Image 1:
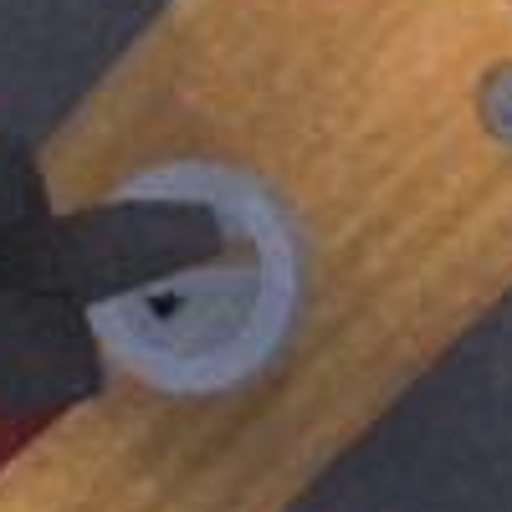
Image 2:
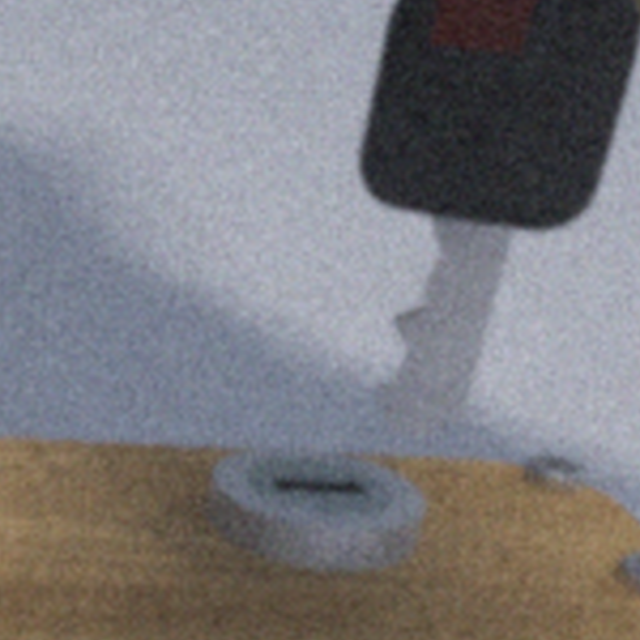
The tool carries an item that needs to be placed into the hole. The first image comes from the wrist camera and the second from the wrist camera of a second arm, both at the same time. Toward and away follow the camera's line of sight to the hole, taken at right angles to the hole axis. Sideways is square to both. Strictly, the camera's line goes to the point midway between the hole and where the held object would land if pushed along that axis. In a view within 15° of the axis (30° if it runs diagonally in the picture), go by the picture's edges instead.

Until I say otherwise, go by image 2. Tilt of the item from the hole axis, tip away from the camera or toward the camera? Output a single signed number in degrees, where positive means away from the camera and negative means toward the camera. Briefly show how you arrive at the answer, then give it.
Tip at [411, 433]
30 mm back along its center line: [494, 103]
If it were straight, that would be at [494, 103]
The difference has a component of 0.0 px toward the camera
At about 2.19 px/mm, that's 0.0 / 2.19 = 0.0 mm
Its tail end leans asin(0.0 / 30) = 0° that way
So: 0
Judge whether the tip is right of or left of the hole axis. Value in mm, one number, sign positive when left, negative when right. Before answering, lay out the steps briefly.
Tip at [411, 433], hole at [318, 486]
Gap along the axis ≈ 7.7 mm
Pushed straight in, it lands at [392, 508]
Its miss has a component of 76.7 px right
Scale that way ≈ 10.63 px/mm
Offset = 76.7 / 10.63 = 7.2 mm
So: -7.2
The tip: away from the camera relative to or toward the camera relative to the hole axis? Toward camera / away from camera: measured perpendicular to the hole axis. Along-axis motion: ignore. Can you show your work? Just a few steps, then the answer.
Image 2: tip at [411, 433], hole at [318, 486]
Image 1: tip at [228, 268], hole at [185, 277]
Let g be the gap along the axis, d the offset away from image 2's camera, and s the offset to the right in image 2
s ≈ 7.2 mm
In image 2 it looks 6.4 mm out along the axis: 0.93 g + 0.36 d - 0.01 s = 6.4
In image 1 it looks -0.6 mm across the axis (down is positive): -0.93 d - 0.36 s = -0.6
Solving: g = 7.8 mm, d = -2.1 mm
So: Toward
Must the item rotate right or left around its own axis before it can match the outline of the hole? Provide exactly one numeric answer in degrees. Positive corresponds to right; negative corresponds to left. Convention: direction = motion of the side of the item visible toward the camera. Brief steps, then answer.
Across its tip, its midline runs from [397, 430] to [424, 435]
Matched to the hole, that would run from [398, 432] to [424, 433]
So it's rolled about 25° left
So: +25
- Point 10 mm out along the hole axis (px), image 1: [135, 279]
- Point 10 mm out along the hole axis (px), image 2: [340, 390]
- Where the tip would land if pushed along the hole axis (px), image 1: [264, 266]
